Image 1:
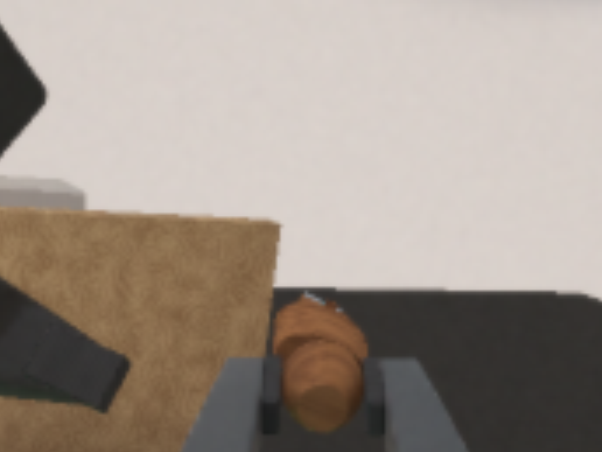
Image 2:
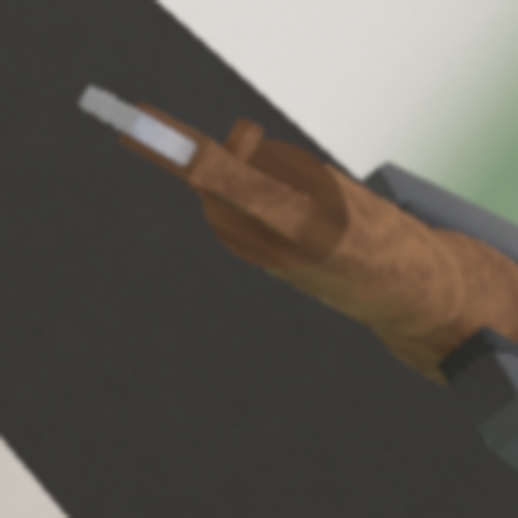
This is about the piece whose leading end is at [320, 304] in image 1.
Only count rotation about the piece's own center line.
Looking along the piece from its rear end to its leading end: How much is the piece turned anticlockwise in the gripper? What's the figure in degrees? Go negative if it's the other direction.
-25
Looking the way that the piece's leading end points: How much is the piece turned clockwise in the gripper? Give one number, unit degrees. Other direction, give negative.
25
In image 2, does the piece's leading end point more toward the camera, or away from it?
Toward
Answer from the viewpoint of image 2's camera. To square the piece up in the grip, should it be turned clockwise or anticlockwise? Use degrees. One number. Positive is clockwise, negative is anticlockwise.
25
